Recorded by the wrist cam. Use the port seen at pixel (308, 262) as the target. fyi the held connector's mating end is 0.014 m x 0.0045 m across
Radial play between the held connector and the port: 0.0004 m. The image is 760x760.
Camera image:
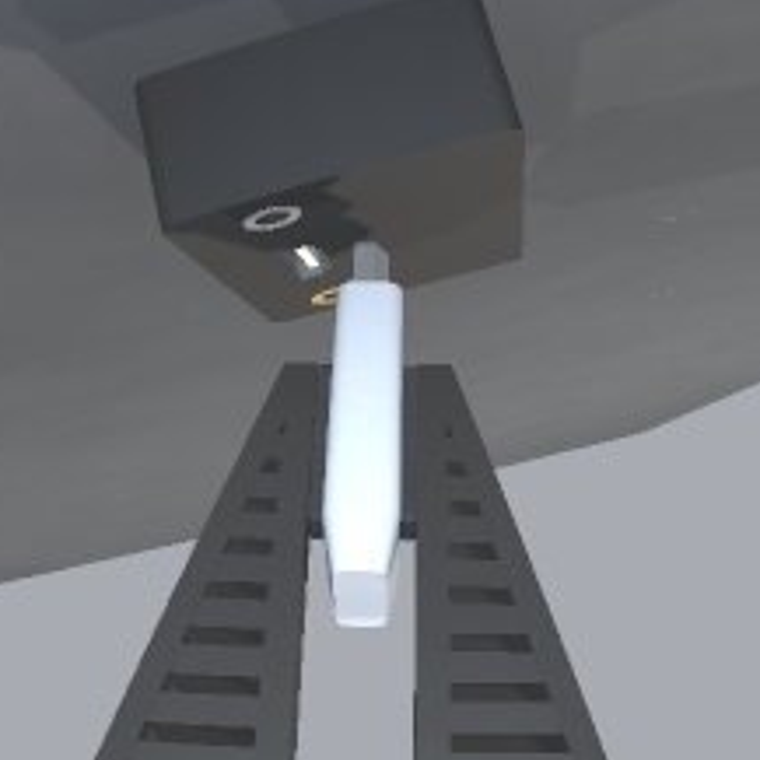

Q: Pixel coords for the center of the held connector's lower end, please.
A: [372, 280]

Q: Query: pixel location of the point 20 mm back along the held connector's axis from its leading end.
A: [368, 396]

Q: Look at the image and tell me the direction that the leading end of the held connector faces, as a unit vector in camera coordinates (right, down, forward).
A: [0.03, -0.81, 0.59]

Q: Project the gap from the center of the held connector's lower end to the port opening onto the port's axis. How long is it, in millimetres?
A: 4.9 mm

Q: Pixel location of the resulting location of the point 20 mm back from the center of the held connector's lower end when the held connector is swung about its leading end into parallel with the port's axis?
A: [408, 423]

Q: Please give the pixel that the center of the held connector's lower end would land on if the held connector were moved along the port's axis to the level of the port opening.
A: [364, 246]

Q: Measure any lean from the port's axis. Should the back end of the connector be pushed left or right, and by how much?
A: Right, 12°

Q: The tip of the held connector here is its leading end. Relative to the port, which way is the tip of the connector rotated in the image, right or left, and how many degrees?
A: Right, 12 degrees

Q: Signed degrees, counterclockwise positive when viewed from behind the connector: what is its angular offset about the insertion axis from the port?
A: -11

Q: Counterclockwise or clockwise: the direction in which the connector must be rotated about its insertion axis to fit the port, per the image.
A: counterclockwise

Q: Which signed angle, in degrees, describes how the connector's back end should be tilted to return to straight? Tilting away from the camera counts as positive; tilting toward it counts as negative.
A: +31°

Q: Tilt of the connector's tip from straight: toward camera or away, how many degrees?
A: Away, 31°
